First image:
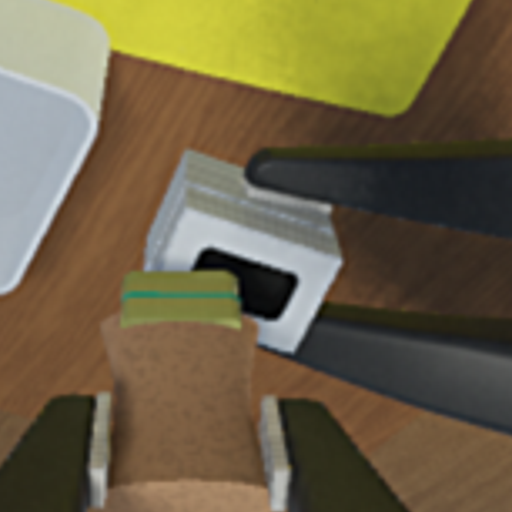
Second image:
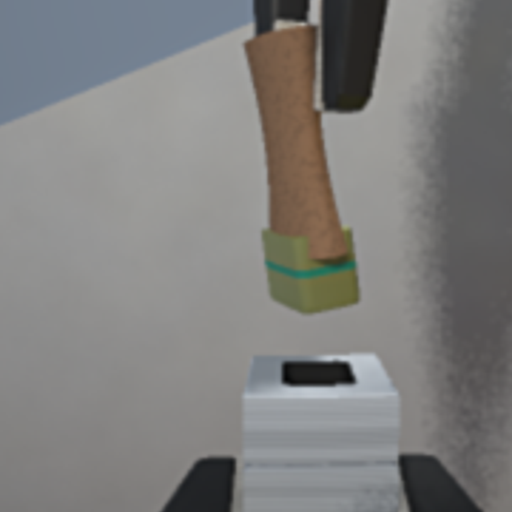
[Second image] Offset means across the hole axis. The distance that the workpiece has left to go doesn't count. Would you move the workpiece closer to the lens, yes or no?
Yes
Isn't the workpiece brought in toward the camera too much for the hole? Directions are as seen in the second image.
No
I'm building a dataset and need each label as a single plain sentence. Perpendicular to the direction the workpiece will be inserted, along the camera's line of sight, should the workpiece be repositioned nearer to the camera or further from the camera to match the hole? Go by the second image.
It should be repositioned nearer to the camera.
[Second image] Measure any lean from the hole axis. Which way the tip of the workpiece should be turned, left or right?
It should be turned to the left.
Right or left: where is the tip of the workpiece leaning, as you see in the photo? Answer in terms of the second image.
right
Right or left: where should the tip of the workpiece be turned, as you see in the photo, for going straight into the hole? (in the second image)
left
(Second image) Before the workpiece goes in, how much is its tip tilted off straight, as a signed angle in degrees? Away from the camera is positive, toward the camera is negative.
+5°
